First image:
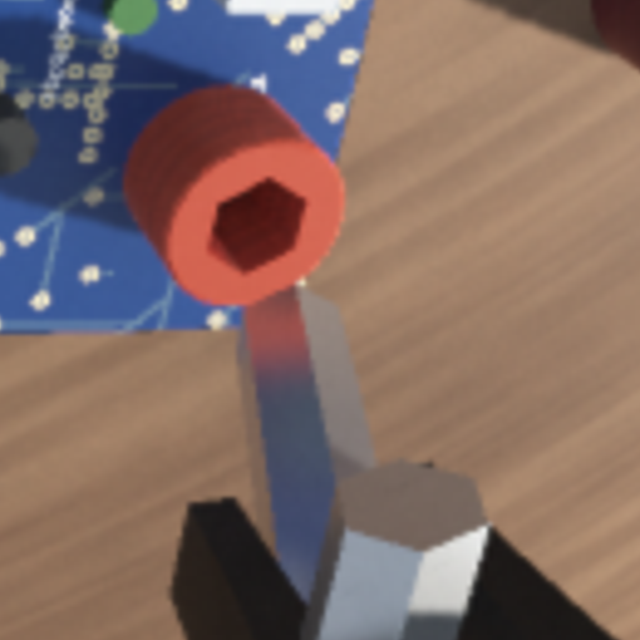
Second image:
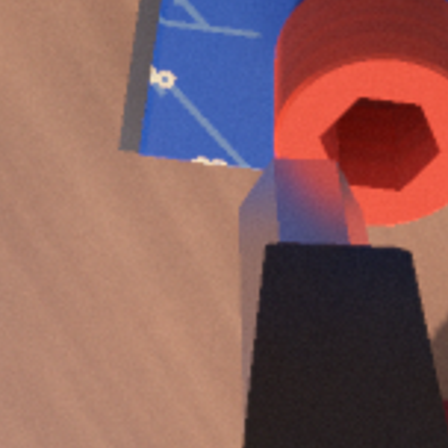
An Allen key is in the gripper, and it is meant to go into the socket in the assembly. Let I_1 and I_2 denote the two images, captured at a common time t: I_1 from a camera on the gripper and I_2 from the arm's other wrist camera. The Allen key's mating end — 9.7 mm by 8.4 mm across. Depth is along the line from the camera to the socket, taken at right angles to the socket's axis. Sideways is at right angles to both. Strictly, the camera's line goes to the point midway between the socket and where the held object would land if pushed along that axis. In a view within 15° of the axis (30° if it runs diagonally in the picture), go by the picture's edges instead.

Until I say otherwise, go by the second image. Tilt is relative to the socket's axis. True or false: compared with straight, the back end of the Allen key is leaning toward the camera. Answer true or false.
true
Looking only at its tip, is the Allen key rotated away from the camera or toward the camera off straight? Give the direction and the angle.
Away from the camera, 16°
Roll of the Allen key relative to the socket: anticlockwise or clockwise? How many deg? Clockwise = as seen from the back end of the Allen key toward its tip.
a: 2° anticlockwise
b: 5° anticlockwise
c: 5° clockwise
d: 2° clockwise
b
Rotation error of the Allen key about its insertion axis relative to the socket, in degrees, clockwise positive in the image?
-5
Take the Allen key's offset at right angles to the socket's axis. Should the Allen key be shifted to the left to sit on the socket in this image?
No
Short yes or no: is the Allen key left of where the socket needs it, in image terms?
Yes
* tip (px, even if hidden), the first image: (286,327)
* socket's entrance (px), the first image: (257,226)
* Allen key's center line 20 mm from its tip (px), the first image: (309,454)
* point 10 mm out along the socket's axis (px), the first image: (298,280)
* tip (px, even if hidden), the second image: (300,207)
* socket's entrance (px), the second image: (380,144)
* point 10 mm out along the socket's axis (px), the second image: (385,221)
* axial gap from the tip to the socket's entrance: 7 mm
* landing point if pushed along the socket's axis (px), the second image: (300,150)
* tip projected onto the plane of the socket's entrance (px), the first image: (256,286)
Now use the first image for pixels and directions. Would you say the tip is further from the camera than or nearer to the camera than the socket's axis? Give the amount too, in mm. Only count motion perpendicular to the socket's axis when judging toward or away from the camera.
6 mm further
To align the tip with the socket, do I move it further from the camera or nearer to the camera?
nearer
